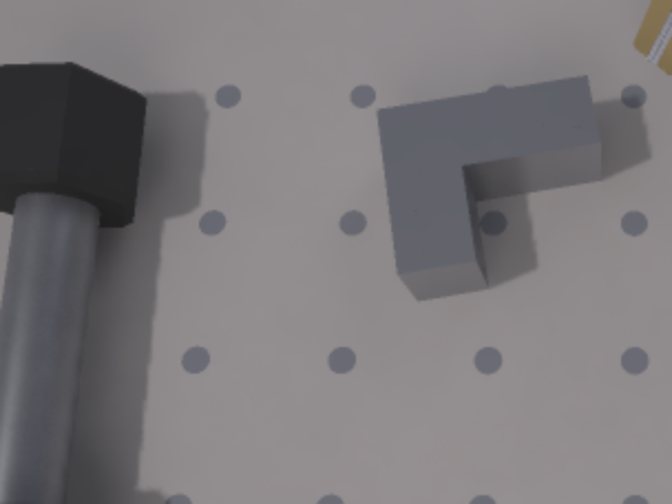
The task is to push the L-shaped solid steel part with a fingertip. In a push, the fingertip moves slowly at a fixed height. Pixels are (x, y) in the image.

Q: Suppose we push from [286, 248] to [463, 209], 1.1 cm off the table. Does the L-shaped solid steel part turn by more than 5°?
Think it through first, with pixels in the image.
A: In the image, it goes mostly right.
The center of mass is at [476, 174]. Projected to the push's height, it's at [478, 180].
The push's line passes below the center of mass.
Pushing right, below the center of mass, turns it counterclockwise.
Answer: Yes.
